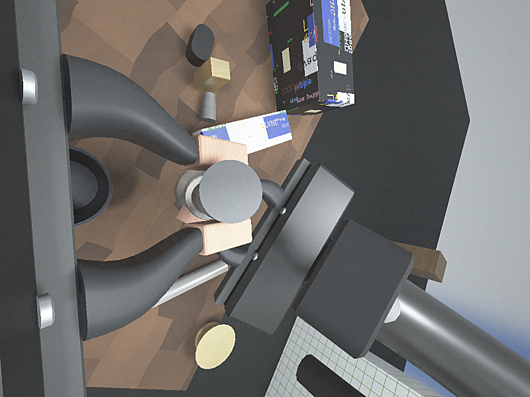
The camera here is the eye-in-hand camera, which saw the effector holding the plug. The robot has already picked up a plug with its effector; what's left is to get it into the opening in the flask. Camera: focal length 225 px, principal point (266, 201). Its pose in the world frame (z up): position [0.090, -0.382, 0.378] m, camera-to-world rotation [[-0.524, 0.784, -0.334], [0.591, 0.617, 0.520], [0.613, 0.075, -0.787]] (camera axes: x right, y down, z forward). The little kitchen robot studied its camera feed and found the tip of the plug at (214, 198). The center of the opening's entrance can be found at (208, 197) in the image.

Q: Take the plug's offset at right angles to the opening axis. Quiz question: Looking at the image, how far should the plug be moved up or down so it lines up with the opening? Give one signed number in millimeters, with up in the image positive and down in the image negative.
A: -1.9 mm
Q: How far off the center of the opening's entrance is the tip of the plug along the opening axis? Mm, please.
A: Can't tell exactly when looking along the axis: probably 18 to 31 mm. A look from the side would settle it.
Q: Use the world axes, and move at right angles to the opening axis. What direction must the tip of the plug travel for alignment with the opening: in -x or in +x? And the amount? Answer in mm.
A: 1.4 mm +x
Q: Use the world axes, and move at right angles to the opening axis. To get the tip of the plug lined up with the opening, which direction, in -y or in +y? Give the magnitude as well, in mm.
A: 1.2 mm +y
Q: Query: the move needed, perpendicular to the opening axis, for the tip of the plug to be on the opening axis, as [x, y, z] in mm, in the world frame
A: [1.4, 1.2, 0.0]
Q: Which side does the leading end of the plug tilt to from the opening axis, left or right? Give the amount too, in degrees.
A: 3° left
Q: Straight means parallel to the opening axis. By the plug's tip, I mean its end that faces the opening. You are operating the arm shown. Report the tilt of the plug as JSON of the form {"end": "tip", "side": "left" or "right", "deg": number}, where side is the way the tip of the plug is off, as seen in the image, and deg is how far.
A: {"end": "tip", "side": "left", "deg": 3}
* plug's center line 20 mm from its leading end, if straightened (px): (220, 203)
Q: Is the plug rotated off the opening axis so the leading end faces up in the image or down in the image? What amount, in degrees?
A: 8° down
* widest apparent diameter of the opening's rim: 34 px
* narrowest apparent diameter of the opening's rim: 33 px
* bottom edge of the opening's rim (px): (209, 213)
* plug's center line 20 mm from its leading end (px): (223, 194)
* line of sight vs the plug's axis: 10°
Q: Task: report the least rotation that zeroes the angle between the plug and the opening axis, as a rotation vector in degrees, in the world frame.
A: [-3, 8, 3]
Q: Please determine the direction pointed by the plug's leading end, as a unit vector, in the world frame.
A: [-0.08, 0.29, -0.95]
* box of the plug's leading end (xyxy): [197, 182, 229, 213]
